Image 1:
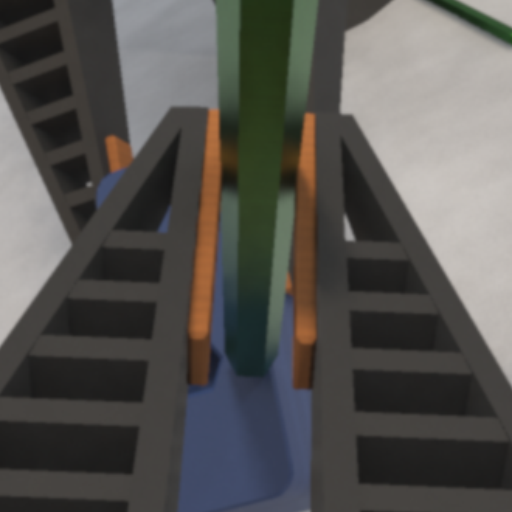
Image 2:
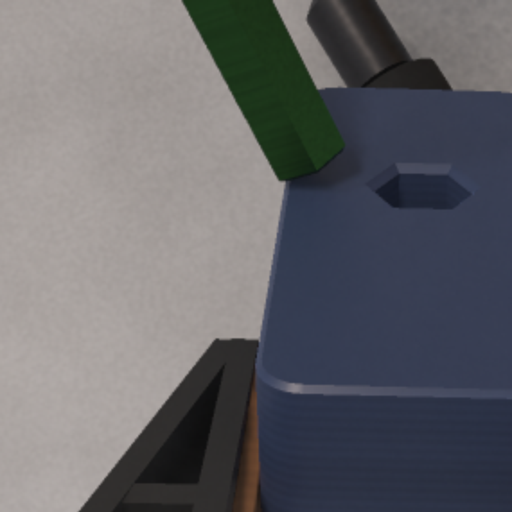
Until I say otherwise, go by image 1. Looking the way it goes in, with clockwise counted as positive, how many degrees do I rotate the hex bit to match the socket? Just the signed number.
-13

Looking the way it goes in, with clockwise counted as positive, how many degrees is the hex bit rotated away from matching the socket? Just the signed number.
+13

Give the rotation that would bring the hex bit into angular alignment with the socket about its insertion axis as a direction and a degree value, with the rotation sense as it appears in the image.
anticlockwise 13 deg

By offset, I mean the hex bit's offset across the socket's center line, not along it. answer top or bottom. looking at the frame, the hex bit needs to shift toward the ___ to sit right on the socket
bottom

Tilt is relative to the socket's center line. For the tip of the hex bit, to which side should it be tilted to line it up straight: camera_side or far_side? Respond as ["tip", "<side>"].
["tip", "camera_side"]

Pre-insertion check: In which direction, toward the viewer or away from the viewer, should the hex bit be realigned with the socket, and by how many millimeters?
Away from the viewer, 6.4 mm

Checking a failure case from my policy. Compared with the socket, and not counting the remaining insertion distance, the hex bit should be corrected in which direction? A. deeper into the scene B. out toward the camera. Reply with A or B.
A

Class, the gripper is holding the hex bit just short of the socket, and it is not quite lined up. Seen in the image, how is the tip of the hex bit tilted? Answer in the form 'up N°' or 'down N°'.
down 13°

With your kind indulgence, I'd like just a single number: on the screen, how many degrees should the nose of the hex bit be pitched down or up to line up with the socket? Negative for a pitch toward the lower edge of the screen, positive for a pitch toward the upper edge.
+13°

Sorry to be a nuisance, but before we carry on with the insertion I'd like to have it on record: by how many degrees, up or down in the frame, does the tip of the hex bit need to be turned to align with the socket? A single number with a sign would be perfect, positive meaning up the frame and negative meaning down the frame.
+13°
